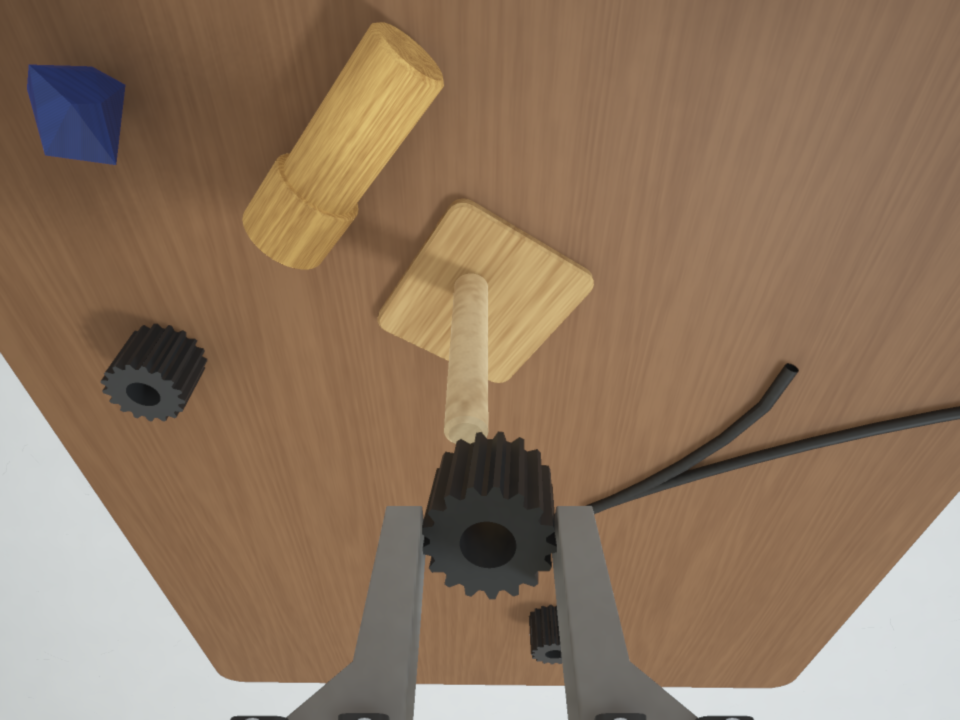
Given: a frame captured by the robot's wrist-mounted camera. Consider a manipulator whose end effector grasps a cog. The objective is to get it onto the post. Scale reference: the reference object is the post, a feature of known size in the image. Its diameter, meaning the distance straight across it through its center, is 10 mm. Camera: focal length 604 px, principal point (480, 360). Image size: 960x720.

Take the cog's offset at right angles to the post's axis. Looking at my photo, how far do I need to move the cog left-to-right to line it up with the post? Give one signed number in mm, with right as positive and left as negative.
-6.1 mm
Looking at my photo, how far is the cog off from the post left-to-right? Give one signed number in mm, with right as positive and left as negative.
+6.1 mm
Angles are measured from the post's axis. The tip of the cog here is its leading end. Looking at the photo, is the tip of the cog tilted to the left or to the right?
To the right.
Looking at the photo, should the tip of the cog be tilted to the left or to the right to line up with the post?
To the left.
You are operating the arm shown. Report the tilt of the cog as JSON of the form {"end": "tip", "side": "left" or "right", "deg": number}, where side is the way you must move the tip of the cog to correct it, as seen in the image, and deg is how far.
{"end": "tip", "side": "left", "deg": 4}
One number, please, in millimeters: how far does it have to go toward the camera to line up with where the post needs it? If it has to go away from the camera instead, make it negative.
+1.9 mm
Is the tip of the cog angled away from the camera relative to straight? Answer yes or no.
yes
